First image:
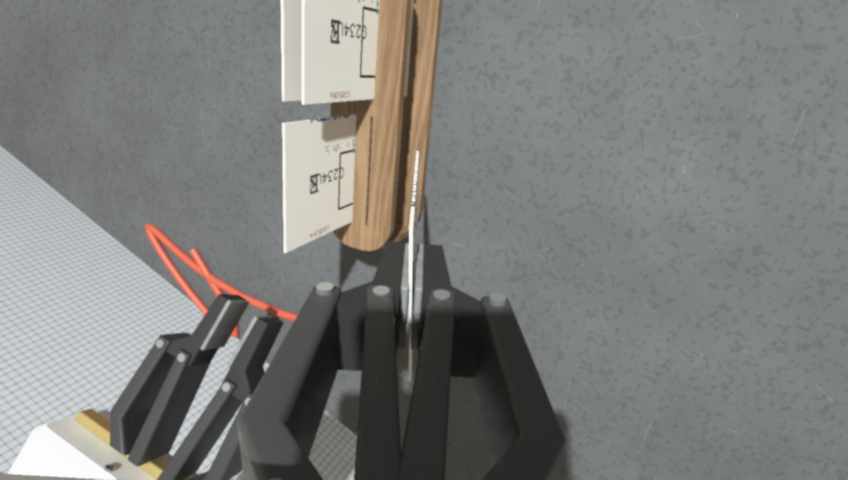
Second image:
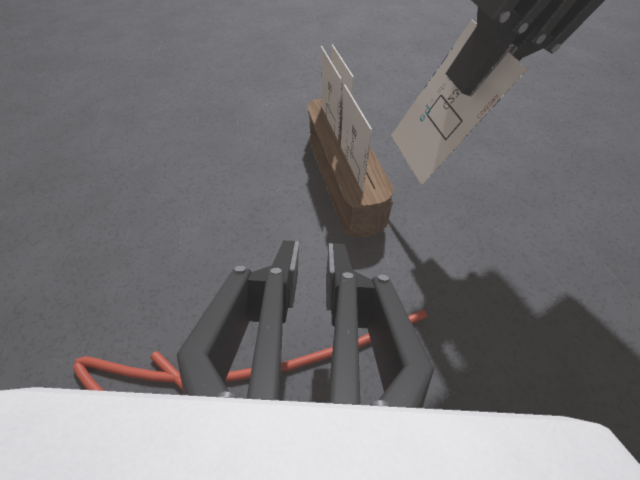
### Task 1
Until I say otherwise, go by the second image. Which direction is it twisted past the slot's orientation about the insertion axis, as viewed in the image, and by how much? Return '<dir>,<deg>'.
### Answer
counterclockwise,3

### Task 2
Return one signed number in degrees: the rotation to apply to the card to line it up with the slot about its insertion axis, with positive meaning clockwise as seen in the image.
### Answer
3

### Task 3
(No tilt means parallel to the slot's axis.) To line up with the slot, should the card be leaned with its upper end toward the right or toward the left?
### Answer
Its upper end should be leaned toward the left.

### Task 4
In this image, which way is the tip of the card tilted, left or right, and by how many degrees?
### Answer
Left, 23 degrees

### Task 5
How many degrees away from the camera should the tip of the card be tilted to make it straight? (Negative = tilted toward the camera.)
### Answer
9°

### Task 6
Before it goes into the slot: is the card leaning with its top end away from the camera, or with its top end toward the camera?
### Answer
away

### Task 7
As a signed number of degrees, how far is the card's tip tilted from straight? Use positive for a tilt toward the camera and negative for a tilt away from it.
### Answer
+9°

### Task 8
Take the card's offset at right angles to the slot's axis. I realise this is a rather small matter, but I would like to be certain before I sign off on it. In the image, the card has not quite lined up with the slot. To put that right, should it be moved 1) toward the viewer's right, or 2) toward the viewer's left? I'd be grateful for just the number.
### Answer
2

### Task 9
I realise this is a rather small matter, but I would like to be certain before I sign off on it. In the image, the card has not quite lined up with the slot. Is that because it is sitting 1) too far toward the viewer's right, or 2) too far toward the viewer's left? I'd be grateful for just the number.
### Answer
1

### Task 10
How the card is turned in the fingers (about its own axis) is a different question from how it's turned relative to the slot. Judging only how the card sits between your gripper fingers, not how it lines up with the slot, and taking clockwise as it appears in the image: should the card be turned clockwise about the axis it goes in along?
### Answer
Yes

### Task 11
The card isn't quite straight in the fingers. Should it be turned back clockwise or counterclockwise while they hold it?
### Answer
It should be turned back clockwise, 3 degrees.

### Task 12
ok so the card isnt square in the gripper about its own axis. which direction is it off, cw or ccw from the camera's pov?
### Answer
ccw
